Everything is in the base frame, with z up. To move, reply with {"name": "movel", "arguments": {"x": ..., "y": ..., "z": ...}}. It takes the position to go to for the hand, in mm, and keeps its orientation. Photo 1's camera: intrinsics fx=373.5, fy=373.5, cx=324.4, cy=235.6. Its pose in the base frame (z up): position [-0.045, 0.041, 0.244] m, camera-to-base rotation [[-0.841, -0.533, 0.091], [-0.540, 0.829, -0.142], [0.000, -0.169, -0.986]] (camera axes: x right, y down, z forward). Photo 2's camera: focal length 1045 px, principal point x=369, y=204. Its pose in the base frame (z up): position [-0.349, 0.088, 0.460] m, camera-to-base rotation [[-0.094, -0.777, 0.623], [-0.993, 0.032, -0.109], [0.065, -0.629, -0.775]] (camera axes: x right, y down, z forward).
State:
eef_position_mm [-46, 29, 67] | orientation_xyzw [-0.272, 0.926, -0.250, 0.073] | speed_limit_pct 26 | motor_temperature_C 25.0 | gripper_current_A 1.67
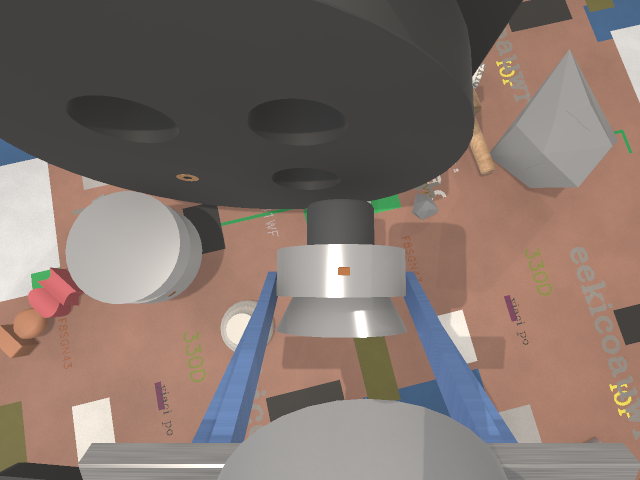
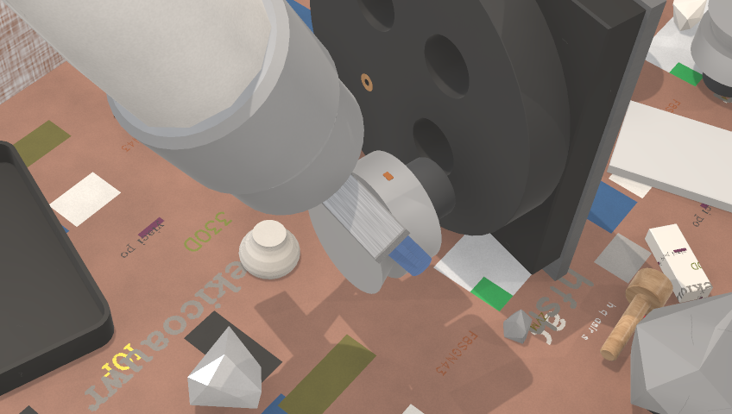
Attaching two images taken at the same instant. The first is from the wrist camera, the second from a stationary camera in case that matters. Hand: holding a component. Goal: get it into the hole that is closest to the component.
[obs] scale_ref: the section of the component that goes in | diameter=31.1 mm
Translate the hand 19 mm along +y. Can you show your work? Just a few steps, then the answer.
Now at [-46, 29, 67]
Move by [0, 19, 0]
x: -46 + 0 = -46
y: 29 + 19 = 48
z: 67 + 0 = 67
Answer: {"name": "movel", "arguments": {"x": -46, "y": 48, "z": 67}}
